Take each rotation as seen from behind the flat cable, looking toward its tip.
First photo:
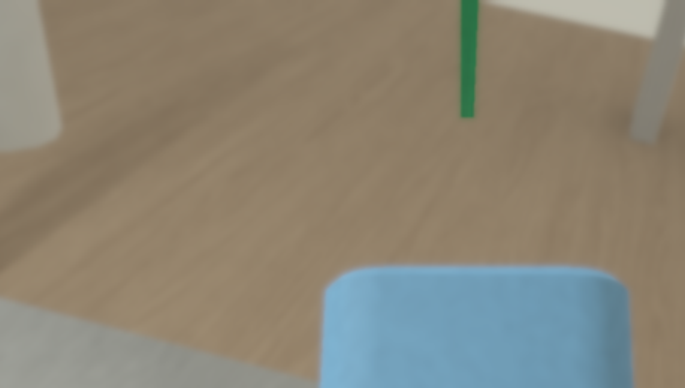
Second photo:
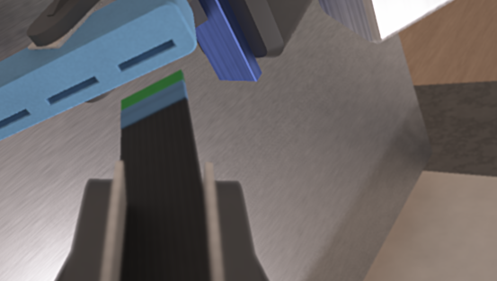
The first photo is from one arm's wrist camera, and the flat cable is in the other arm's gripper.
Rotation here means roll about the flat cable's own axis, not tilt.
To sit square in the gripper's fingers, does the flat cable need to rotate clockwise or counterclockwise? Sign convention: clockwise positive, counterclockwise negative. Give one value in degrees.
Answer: +30
